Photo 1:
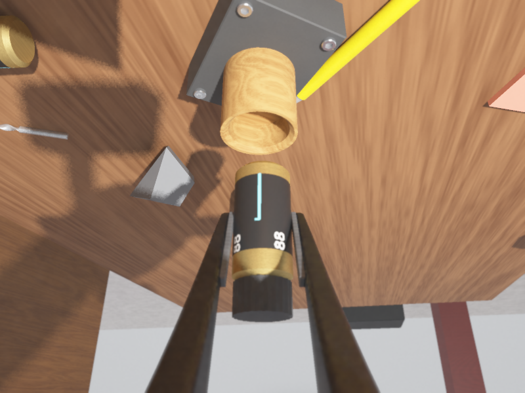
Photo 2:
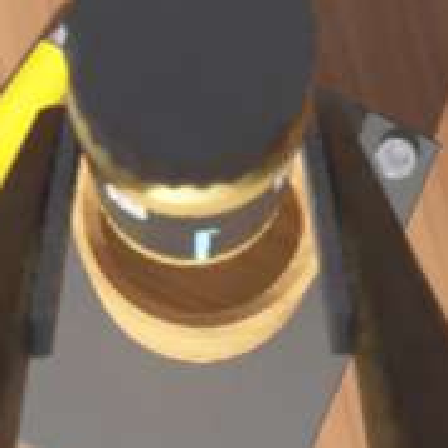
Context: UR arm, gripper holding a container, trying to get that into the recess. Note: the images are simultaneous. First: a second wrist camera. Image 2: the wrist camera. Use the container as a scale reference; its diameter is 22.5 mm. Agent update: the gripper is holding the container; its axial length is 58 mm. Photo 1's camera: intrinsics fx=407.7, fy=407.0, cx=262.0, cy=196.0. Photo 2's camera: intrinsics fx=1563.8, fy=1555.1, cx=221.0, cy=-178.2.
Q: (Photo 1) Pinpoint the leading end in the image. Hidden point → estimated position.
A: [262, 172]

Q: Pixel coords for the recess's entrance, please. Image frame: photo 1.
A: [259, 134]

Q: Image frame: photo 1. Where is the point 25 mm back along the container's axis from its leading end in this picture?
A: [262, 228]

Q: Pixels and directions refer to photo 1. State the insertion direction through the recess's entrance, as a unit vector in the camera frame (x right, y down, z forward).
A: [0.00, -0.89, 0.45]

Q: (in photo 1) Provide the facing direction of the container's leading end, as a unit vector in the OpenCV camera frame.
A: [0.00, -0.89, 0.45]

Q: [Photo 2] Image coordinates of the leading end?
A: [190, 169]

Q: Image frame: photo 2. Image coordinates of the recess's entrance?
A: [202, 203]

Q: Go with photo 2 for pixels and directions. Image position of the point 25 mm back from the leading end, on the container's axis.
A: [190, 123]

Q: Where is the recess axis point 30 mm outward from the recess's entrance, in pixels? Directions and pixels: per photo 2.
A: [204, 155]

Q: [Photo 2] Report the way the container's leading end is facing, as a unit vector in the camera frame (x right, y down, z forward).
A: [-0.02, 0.39, 0.92]

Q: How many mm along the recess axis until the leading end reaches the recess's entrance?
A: 18.9 mm

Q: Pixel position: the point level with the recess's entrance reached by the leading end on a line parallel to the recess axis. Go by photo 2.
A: [190, 198]

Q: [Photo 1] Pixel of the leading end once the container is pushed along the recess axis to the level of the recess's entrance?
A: [262, 134]

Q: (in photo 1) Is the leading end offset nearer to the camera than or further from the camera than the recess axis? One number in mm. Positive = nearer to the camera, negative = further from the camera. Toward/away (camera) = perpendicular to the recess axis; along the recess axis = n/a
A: -0.6

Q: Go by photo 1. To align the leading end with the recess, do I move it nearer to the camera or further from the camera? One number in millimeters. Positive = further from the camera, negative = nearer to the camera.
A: -0.6

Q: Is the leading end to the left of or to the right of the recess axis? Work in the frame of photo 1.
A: right

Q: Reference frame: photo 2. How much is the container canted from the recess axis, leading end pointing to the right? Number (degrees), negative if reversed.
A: 0
